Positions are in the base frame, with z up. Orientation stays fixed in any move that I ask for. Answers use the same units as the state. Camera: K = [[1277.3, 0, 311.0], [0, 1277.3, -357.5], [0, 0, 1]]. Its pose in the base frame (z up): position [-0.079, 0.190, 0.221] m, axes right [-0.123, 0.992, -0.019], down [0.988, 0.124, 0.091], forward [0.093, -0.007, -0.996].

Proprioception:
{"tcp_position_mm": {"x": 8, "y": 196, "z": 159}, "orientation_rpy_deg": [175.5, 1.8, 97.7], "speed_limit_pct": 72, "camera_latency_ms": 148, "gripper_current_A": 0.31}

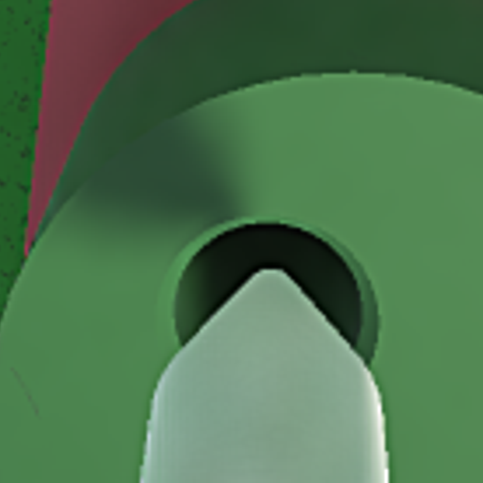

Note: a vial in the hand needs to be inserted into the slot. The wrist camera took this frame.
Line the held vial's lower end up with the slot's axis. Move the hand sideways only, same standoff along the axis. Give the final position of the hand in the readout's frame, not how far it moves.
{"x": 18, "y": 196, "z": 159}
